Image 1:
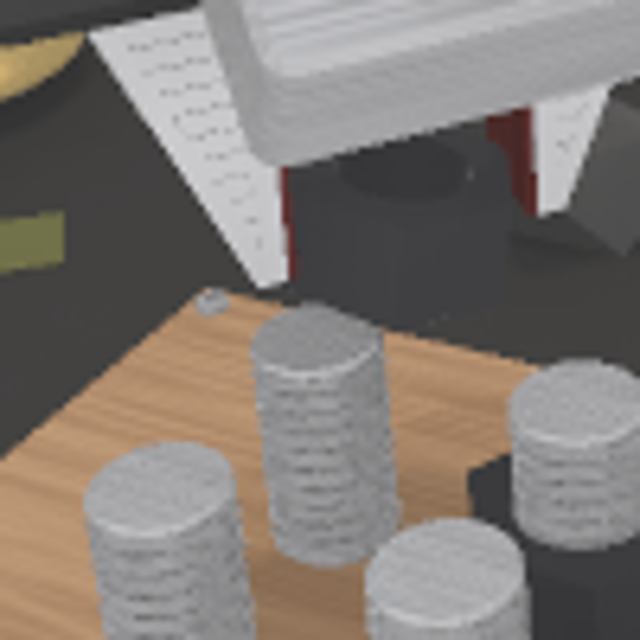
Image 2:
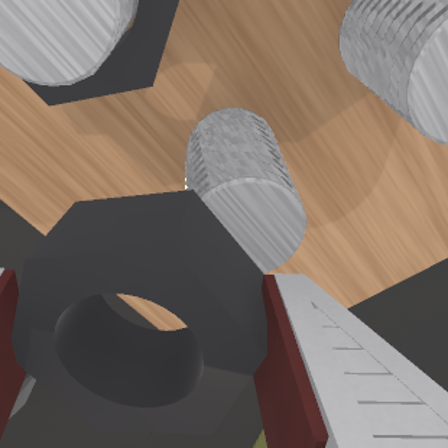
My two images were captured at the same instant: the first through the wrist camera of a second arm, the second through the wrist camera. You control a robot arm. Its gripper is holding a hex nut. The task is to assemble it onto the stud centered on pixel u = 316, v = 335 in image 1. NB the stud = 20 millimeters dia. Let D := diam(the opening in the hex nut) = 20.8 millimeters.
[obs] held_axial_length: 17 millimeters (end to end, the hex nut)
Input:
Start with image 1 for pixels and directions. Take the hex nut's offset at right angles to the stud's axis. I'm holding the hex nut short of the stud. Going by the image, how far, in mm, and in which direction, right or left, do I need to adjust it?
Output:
12.2 mm, left
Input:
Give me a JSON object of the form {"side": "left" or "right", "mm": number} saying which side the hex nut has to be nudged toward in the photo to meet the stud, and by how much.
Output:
{"side": "left", "mm": 12.2}
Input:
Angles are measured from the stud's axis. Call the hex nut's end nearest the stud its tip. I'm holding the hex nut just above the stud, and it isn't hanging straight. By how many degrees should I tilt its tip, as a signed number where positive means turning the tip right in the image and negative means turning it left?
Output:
10°
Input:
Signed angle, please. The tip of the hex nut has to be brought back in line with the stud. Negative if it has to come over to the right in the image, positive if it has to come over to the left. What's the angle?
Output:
-10°
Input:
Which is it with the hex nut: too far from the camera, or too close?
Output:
Too far from the camera, 11.4 mm.
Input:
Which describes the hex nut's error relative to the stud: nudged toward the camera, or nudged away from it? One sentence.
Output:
It's nudged away from the camera.
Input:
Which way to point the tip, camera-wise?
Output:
Toward the camera.
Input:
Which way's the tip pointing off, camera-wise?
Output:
Away from the camera.
